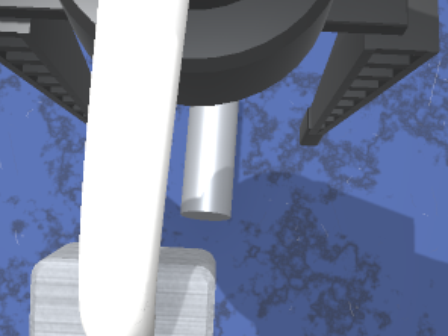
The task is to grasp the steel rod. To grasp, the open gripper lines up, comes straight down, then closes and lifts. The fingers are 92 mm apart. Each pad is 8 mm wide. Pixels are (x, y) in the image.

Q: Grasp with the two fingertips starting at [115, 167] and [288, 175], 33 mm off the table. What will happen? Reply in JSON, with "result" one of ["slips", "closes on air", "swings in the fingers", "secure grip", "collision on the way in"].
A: {"result": "closes on air"}
